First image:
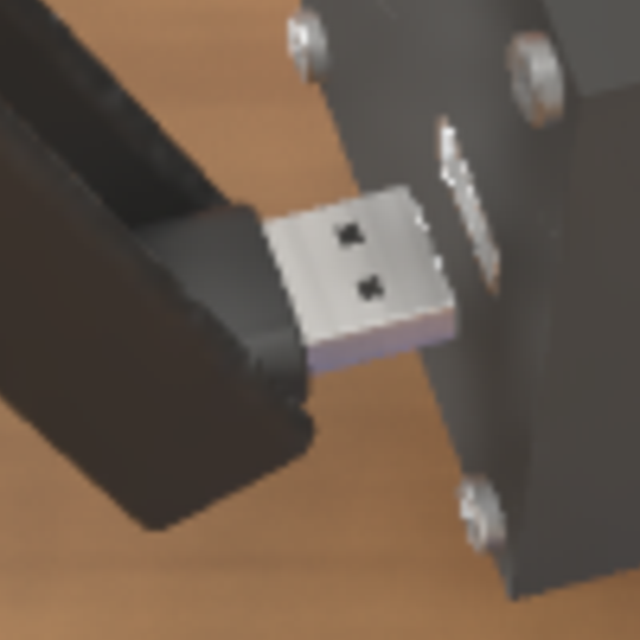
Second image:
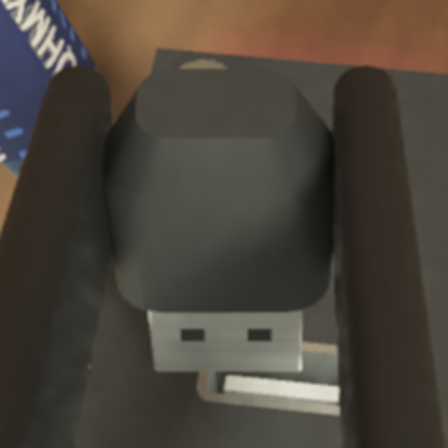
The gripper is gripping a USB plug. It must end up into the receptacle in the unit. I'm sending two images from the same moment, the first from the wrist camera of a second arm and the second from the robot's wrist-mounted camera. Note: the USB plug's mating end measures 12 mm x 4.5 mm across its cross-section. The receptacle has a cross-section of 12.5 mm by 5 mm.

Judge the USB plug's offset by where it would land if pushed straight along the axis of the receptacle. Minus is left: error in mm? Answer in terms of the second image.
-4.4 mm

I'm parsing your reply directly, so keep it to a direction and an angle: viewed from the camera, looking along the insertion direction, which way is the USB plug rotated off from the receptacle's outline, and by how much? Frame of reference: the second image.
counterclockwise 7°
